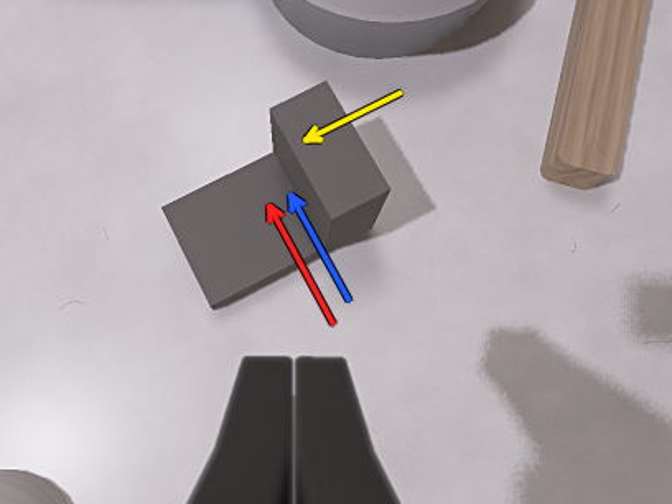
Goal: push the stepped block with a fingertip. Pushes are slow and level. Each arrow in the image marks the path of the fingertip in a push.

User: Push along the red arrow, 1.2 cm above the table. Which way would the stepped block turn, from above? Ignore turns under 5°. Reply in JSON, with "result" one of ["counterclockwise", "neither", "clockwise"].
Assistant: {"result": "clockwise"}

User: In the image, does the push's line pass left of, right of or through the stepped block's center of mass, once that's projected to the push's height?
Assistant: Left of it

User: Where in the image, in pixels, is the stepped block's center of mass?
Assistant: (295, 194)

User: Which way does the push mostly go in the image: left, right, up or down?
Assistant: up
